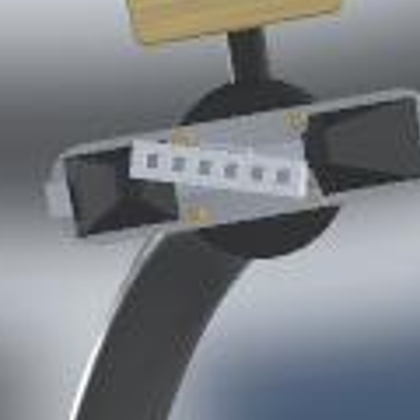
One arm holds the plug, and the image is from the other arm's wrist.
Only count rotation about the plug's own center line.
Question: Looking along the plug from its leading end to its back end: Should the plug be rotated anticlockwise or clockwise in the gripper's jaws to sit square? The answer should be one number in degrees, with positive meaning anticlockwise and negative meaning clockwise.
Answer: 17
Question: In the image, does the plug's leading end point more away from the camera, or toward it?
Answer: toward
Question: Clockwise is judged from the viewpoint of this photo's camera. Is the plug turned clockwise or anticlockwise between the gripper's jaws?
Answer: clockwise
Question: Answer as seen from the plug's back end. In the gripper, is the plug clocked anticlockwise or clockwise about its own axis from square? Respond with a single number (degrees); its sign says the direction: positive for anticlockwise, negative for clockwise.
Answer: 17
